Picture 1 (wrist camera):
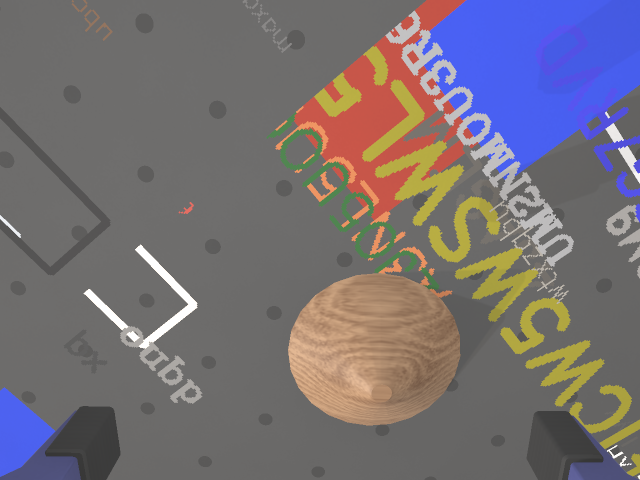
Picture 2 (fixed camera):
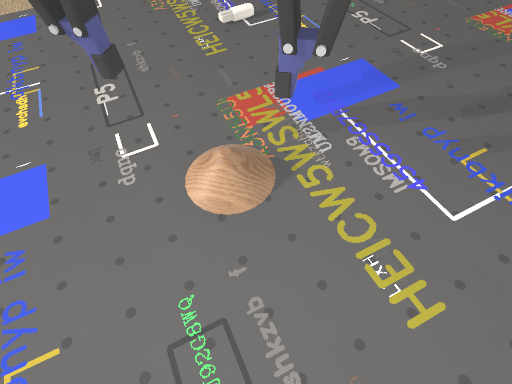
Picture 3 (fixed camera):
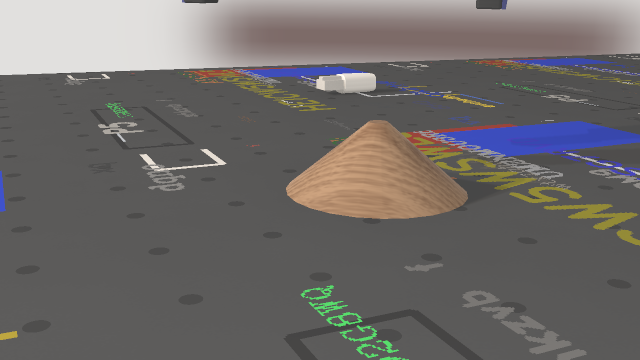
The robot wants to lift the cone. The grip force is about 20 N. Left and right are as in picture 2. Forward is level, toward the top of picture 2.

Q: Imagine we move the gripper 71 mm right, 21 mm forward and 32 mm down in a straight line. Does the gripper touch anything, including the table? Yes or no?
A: No
